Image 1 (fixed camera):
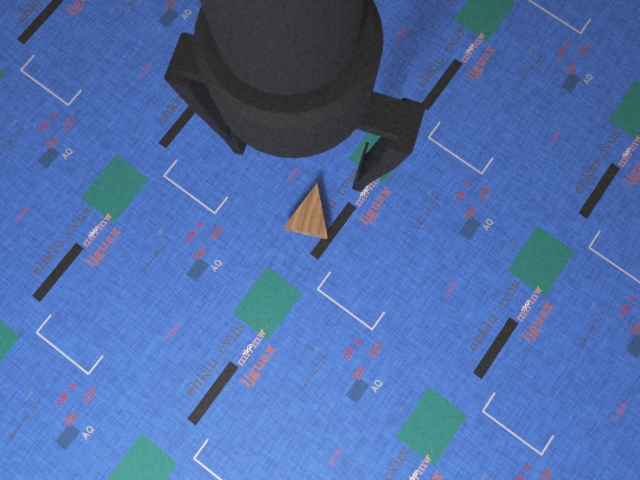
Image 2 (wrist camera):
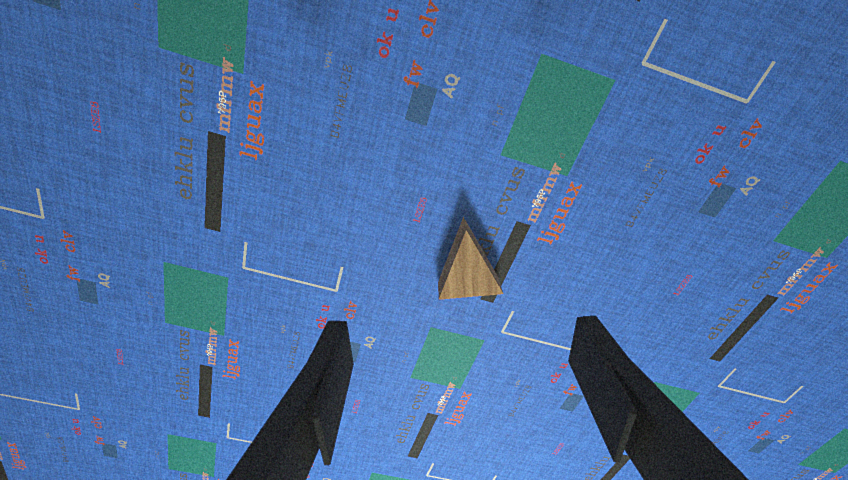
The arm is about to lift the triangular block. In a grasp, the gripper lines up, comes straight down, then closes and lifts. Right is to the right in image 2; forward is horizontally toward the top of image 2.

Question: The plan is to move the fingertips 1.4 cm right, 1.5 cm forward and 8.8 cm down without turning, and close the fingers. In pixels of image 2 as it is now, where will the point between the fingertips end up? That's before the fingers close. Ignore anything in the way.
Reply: [474, 212]

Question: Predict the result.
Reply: It's held firmly, and lifts cleanly.

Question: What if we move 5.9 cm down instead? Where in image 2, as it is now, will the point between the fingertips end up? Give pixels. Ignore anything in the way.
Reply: [451, 261]

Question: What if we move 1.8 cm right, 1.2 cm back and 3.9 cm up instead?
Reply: [530, 462]

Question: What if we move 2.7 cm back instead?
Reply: [457, 391]

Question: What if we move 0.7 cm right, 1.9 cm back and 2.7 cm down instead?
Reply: [469, 330]
